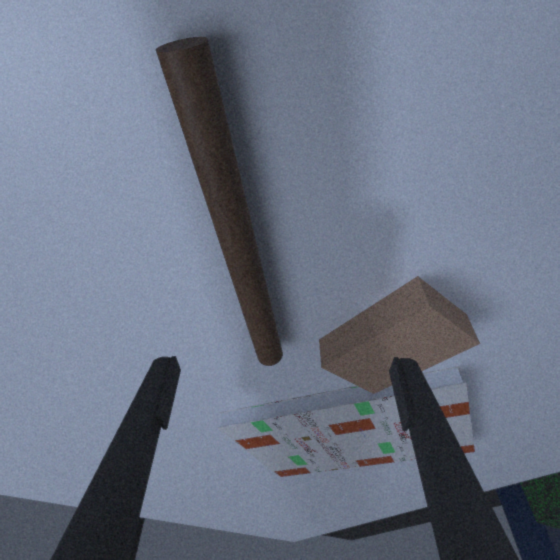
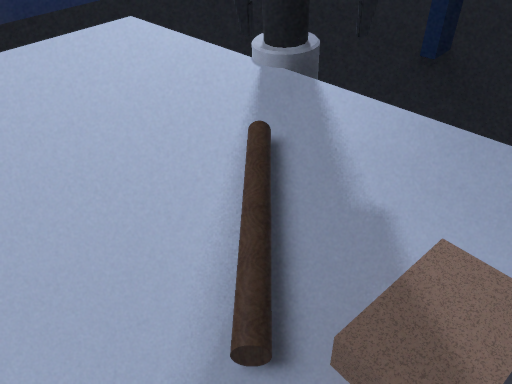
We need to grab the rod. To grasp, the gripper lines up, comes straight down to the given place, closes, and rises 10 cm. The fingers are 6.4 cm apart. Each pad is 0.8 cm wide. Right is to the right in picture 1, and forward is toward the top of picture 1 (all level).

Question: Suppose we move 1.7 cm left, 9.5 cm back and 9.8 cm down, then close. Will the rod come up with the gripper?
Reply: No.
